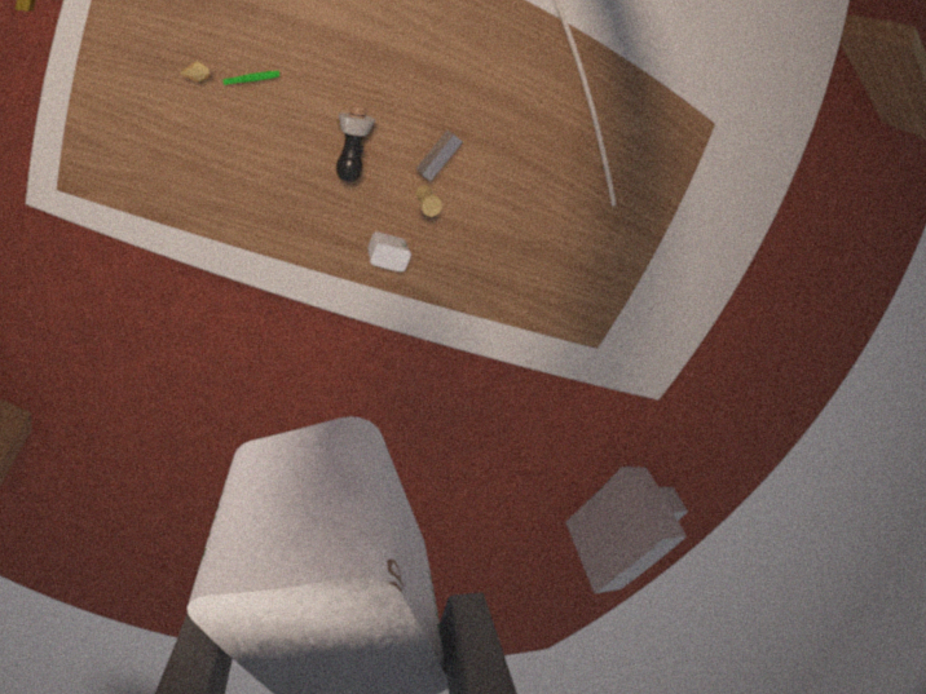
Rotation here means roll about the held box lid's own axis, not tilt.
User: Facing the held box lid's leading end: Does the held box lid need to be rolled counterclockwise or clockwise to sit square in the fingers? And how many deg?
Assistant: counterclockwise, 20 deg
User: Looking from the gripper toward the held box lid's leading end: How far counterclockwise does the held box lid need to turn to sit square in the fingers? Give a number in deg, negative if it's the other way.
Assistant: -20
